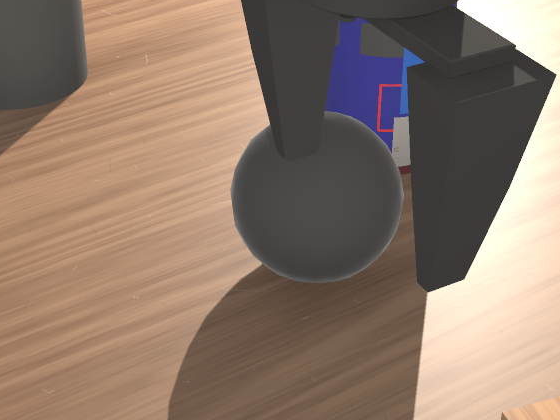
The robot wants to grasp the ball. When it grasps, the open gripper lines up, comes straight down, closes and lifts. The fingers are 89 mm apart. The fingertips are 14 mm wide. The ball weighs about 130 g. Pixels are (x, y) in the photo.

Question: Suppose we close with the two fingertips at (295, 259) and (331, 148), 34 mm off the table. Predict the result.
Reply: It's held firmly, and lifts cleanly.
